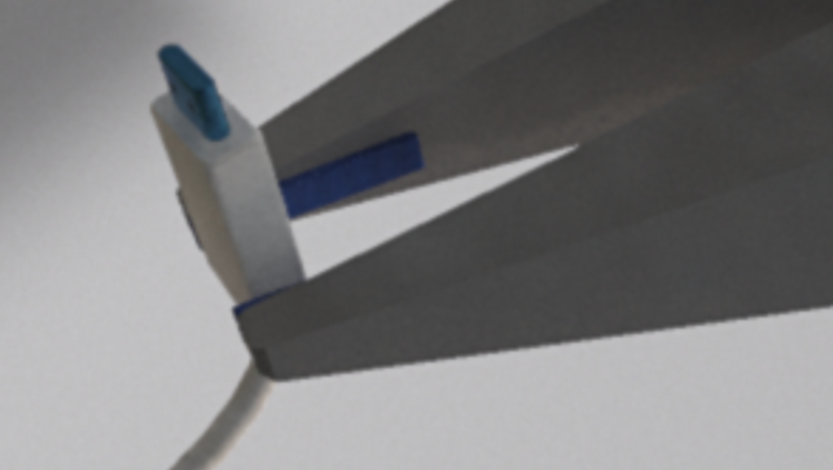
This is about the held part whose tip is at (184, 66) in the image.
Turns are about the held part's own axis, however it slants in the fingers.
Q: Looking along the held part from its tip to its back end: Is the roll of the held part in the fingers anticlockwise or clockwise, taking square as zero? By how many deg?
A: anticlockwise, 11.4°
